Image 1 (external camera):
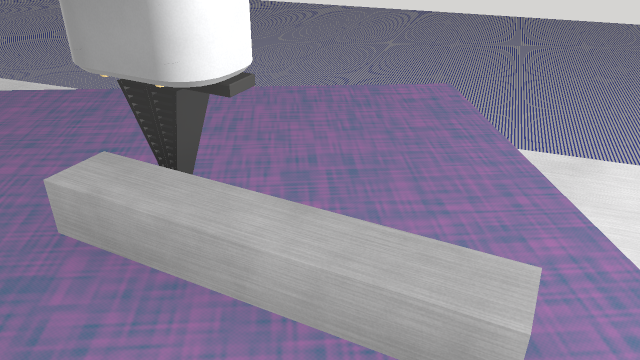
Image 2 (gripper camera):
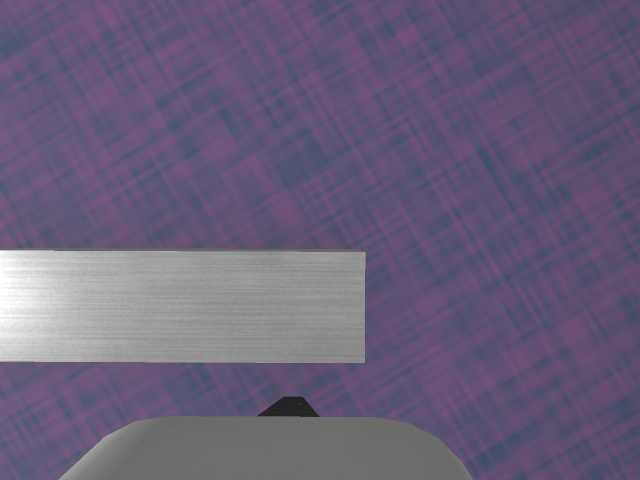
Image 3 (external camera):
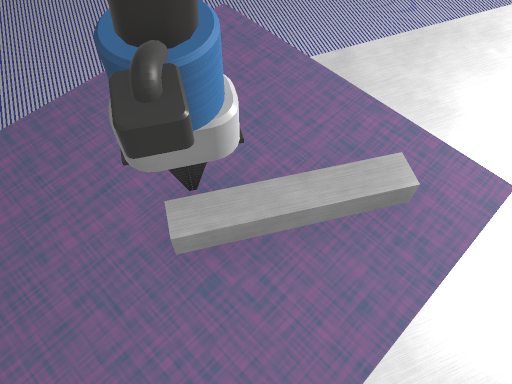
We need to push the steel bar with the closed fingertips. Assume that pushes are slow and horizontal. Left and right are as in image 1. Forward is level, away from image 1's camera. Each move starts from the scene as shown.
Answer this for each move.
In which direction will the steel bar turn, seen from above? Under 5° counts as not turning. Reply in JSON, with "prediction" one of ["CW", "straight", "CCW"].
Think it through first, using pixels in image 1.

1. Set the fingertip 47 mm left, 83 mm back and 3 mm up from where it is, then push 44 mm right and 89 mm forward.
Center of mass: (260, 247)
Path: (13, 267) to (176, 169)
Looking along the push, its line passes 86 mm left of the center of mass.
Pushing on the left turns it clockwise.
Answer: {"prediction": "CW"}

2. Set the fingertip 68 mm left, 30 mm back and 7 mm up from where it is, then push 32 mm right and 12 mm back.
Center of mass: (260, 247)
Path: (24, 194) to (78, 206)
The line of the push goes through the center of mass.
That leaves almost no lever to turn it.
Answer: {"prediction": "straight"}

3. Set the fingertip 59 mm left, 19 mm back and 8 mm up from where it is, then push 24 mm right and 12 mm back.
Center of mass: (260, 247)
Path: (53, 182) to (90, 193)
The line of the push goes through the center of mass.
That leaves almost no lever to turn it.
Answer: {"prediction": "straight"}

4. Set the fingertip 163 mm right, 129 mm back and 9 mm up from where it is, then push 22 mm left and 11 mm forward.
Center of mass: (260, 247)
Path: (585, 345) to (504, 320)
Looking along the push, its line passes 1 mm right of the center of mass.
That leaves almost no lever to turn it.
Answer: {"prediction": "straight"}
